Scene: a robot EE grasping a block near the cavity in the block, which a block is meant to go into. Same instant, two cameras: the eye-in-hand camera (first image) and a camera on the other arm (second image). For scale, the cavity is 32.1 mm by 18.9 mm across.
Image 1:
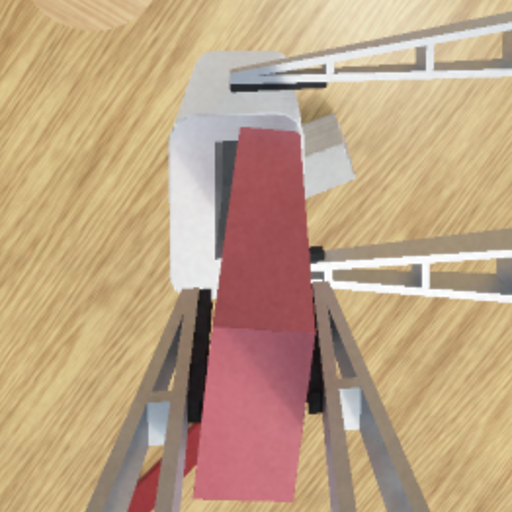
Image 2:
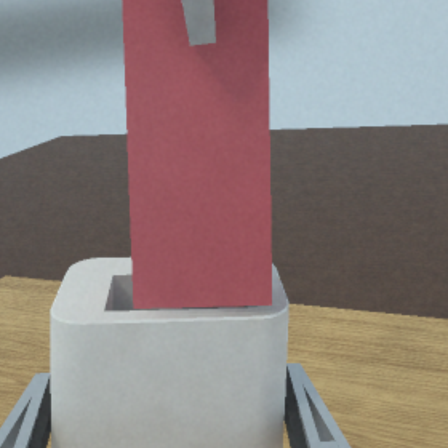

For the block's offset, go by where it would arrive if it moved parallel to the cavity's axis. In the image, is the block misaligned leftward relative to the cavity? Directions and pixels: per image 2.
No

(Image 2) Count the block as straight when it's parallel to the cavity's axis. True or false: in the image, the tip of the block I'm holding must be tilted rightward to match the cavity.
False

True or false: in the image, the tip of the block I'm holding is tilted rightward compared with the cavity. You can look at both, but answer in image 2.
True

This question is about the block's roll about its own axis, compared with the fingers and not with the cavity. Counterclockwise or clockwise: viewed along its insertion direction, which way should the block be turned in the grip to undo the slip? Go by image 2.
It should be turned counterclockwise in the grip.

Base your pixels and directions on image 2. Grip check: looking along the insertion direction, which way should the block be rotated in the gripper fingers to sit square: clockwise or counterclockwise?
Counterclockwise

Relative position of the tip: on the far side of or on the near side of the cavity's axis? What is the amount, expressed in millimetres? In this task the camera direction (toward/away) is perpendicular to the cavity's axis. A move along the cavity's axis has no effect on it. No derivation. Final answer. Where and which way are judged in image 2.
3.3 mm to the near side

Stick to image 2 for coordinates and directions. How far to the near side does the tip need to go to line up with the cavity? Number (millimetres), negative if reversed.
-3.3

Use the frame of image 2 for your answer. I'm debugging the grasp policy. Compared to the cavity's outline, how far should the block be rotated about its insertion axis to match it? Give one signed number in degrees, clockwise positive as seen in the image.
-6°

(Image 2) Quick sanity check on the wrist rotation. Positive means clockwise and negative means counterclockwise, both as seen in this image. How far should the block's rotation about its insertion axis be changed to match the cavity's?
-6°
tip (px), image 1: (264, 181)
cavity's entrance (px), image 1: (250, 199)
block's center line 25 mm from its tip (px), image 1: (262, 225)
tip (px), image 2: (205, 291)
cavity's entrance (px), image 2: (181, 290)
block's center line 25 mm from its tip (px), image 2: (202, 180)
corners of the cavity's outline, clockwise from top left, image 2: (112, 275), (248, 272), (257, 307), (103, 311)
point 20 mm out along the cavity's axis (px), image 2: (183, 203)
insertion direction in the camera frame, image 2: [-0.04, 0.99, 0.12]
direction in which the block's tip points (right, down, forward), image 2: [0.01, 0.99, 0.11]
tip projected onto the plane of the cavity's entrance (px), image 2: (205, 296)
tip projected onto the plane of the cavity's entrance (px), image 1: (264, 180)

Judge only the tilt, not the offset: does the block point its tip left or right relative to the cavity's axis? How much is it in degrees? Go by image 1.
1 deg right
